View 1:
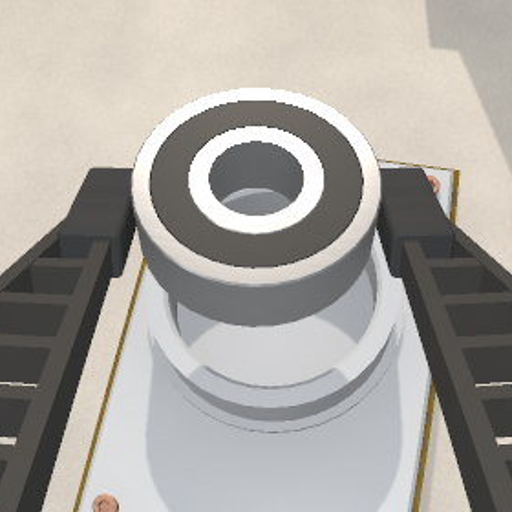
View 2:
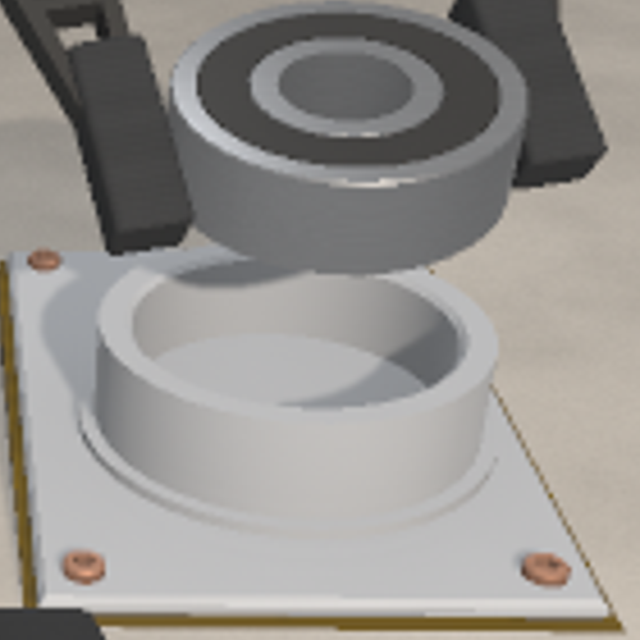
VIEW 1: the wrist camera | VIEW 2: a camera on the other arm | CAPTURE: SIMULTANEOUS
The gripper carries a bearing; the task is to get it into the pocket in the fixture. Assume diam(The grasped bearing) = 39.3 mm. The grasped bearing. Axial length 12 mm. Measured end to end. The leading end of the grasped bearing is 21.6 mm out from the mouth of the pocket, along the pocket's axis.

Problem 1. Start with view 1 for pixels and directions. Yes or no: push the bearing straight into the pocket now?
No. Swing the bearing's back end 5° to the left and 10° toward the viewer, pivoting on its leading end. Shift the bearing 1 mm to the right and 3 mm toward the viewer. Then guide it straight in.
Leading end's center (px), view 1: [256, 223]
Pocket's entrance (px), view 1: [271, 283]
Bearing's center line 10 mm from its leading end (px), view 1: [256, 186]
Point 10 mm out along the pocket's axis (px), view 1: [269, 263]
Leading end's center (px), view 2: [332, 174]
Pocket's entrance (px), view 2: [292, 324]
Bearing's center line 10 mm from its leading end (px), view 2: [342, 103]
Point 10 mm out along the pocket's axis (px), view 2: [300, 253]
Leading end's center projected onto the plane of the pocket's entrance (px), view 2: [312, 332]
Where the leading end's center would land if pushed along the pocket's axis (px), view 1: [263, 270]
